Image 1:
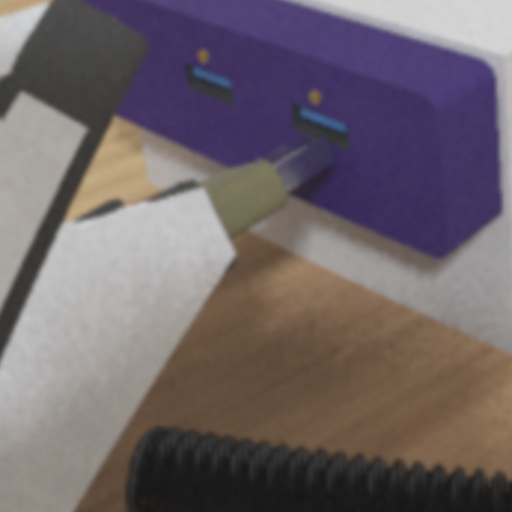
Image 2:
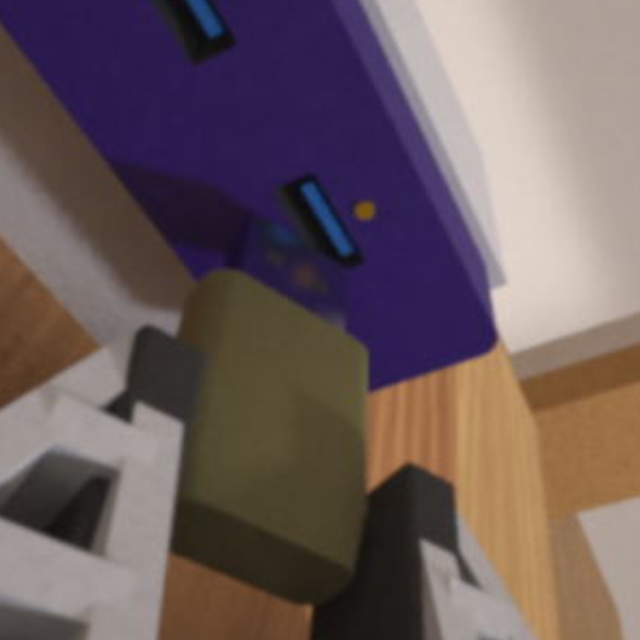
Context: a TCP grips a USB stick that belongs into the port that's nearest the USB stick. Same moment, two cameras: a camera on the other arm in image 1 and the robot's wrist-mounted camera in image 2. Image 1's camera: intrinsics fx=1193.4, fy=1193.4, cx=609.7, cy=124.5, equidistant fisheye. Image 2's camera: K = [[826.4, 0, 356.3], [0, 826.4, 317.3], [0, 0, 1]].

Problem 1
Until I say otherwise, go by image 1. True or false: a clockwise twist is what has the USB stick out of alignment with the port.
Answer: False
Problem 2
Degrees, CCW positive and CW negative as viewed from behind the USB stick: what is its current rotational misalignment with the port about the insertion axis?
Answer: 27°
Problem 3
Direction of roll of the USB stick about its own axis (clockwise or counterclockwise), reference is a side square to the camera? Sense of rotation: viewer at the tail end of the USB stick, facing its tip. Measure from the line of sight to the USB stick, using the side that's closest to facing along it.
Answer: Clockwise
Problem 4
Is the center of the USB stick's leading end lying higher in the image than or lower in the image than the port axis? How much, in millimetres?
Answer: Lower, 2.6 mm
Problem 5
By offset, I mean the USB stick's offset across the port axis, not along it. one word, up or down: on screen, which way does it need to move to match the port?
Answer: up
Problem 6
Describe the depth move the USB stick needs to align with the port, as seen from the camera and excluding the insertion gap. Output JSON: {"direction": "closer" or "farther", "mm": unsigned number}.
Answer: {"direction": "closer", "mm": 2.1}
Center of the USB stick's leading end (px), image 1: [308, 153]
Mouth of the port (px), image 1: [319, 127]
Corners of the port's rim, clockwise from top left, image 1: [290, 102], [347, 123], [350, 152], [294, 130]
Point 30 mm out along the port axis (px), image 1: [171, 215]
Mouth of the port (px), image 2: [320, 227]
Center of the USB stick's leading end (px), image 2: [289, 253]
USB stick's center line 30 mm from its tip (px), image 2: [257, 481]
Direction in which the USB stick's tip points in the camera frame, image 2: [0.02, -0.64, 0.77]
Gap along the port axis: 2.9 mm
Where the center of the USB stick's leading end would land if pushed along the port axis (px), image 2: [291, 237]
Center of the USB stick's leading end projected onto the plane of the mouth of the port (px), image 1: [321, 145]
